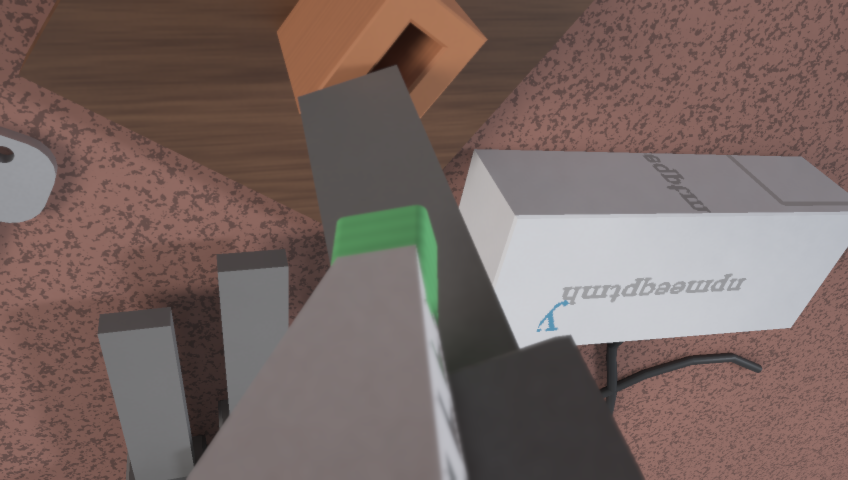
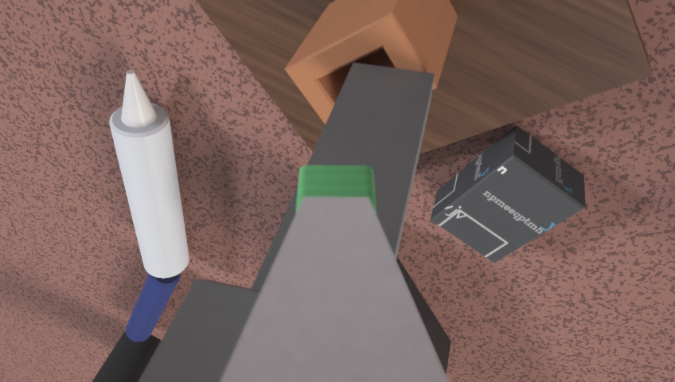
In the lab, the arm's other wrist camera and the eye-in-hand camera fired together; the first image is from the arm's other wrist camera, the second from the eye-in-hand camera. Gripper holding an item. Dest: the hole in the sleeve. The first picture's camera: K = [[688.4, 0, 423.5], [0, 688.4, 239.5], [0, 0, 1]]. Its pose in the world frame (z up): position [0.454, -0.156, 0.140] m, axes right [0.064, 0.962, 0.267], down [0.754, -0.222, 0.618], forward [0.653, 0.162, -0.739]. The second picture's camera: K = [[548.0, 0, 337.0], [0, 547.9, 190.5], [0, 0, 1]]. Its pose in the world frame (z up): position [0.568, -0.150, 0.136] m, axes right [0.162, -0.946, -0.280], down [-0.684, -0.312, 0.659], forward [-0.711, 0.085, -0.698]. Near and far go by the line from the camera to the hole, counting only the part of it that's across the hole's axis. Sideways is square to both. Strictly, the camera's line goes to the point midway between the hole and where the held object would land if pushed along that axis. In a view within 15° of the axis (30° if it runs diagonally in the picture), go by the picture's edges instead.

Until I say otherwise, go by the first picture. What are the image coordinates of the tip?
(353, 98)
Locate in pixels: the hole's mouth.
(394, 77)
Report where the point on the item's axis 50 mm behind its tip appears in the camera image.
(427, 337)
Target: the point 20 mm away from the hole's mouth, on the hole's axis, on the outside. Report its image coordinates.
(428, 142)
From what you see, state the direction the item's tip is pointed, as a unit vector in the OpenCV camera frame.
[-0.23, -0.65, 0.72]
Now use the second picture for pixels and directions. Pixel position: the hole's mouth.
(357, 79)
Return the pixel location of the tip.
(392, 82)
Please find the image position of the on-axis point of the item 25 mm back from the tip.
(367, 158)
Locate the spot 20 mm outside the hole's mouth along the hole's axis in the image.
(328, 137)
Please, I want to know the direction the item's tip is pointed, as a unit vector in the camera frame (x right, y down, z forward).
[0.24, -0.65, 0.72]
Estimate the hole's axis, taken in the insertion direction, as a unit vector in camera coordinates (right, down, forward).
[0.28, -0.66, 0.70]
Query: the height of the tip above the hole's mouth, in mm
0.6 mm
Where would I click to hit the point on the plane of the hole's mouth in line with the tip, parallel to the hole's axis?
(392, 81)
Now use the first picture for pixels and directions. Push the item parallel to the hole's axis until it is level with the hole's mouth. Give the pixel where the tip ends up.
(352, 96)
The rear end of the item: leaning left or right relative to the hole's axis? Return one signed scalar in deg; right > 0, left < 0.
-3
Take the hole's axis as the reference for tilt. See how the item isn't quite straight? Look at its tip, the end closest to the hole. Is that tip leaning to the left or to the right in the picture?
Right
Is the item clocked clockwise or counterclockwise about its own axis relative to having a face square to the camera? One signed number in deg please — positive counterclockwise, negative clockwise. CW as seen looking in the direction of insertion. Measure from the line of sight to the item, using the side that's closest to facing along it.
1
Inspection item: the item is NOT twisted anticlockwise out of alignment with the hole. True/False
True
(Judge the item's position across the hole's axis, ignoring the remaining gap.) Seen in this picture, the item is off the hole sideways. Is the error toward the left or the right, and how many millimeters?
Toward the left, 7.3 mm
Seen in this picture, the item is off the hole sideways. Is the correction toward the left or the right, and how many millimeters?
Toward the right, 7.3 mm
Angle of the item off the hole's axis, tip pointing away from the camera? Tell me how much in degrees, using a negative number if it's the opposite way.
-1
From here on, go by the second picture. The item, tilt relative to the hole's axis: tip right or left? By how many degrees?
left, 2 deg
